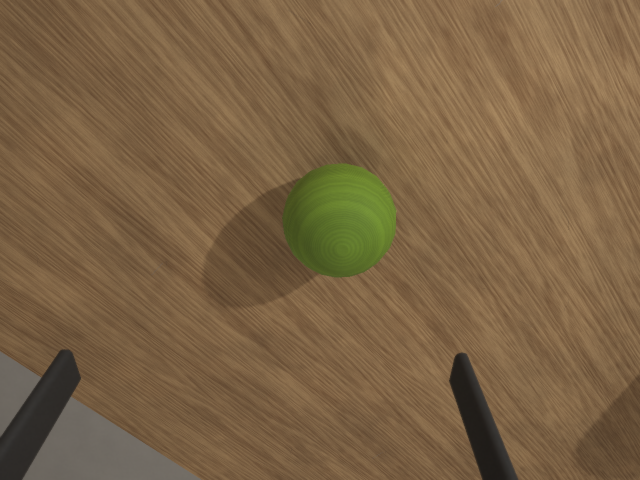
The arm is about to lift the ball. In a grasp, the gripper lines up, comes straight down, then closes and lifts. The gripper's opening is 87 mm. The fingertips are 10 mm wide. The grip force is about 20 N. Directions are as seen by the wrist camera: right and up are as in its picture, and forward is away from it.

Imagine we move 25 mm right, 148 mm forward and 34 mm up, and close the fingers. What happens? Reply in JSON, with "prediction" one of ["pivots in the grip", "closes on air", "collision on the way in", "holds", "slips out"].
{"prediction": "holds"}
